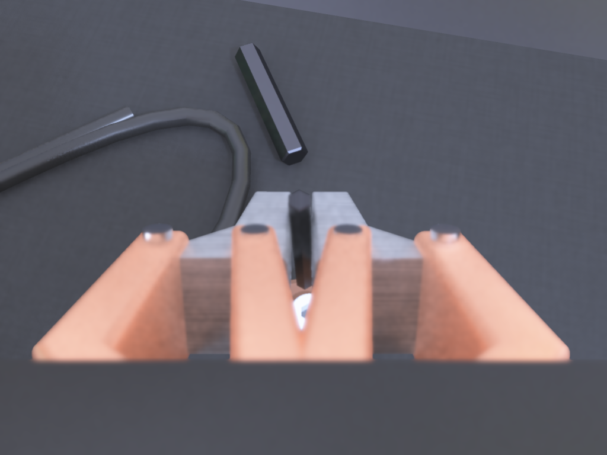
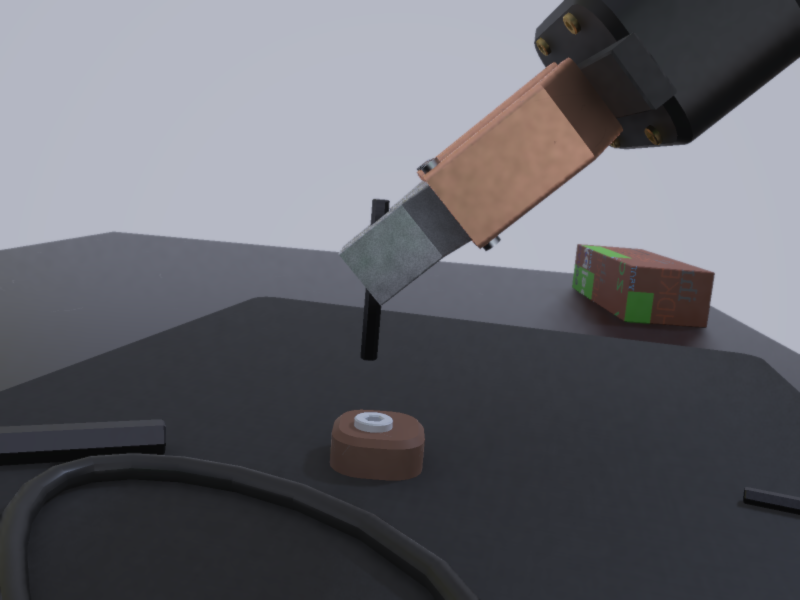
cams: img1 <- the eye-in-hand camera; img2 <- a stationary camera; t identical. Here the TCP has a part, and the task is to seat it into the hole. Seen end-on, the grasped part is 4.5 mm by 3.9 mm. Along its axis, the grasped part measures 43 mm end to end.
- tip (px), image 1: (304, 281)
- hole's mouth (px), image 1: (309, 311)
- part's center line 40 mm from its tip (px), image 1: (299, 207)
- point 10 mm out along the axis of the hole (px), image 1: (309, 299)
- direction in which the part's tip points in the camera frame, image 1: [0.03, 0.43, 0.90]
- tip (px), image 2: (368, 359)
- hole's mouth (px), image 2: (373, 418)
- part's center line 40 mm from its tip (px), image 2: (380, 210)
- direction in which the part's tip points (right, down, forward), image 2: [-0.08, 0.98, 0.20]
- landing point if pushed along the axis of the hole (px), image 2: (364, 418)
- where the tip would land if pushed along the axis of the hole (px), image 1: (304, 302)
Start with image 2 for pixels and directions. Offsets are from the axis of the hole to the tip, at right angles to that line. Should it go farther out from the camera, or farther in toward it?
Farther out from the camera, 1.3 mm.
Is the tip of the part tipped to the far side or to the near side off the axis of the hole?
far side
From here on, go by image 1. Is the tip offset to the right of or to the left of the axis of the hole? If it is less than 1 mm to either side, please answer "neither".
left
